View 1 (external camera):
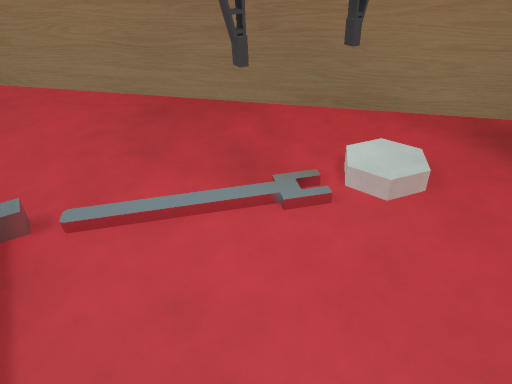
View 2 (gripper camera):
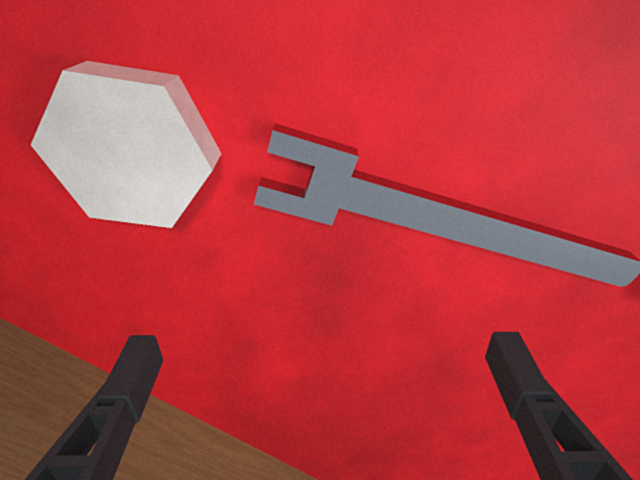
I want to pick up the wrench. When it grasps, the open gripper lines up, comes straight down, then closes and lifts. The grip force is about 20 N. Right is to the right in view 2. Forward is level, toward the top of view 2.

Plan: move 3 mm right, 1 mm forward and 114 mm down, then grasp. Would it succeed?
No

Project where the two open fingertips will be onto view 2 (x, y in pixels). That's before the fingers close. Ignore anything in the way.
(235, 179) and (418, 177)
